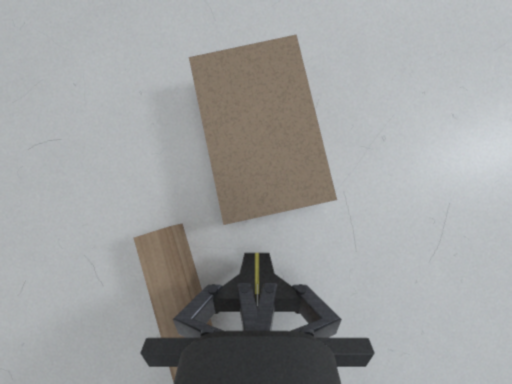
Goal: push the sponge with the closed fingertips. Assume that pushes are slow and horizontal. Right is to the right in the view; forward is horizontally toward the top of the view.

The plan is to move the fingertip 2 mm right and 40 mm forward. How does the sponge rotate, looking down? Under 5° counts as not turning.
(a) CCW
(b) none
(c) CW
b
